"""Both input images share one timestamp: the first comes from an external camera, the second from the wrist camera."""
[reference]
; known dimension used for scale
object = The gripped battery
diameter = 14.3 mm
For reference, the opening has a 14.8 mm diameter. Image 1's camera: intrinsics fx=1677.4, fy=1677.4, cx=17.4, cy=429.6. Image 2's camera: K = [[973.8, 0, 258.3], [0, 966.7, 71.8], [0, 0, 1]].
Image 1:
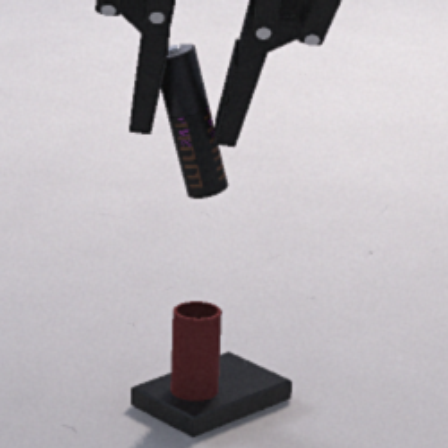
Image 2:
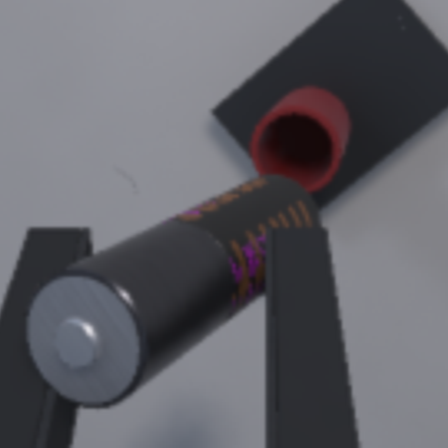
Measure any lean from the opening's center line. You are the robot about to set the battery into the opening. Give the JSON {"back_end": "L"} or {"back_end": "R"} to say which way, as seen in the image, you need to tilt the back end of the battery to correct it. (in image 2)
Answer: {"back_end": "R"}
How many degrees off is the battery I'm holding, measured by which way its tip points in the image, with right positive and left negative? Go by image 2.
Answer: 15°
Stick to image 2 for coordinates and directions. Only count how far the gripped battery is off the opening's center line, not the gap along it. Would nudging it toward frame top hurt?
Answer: No
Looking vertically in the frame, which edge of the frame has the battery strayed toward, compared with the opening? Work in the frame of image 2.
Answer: The bottom edge
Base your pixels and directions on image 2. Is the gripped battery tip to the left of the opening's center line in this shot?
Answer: No
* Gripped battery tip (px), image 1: (208, 190)
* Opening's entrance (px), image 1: (197, 310)
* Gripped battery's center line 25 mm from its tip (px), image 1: (191, 122)
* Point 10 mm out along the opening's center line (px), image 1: (198, 284)
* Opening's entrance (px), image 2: (295, 150)
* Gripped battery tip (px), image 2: (275, 222)
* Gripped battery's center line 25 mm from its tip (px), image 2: (197, 269)
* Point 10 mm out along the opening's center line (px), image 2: (289, 160)
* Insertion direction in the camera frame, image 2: [0.14, -0.09, 0.98]
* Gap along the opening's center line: 45.3 mm
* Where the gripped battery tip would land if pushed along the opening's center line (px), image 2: (306, 163)
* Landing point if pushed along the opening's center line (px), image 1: (203, 313)
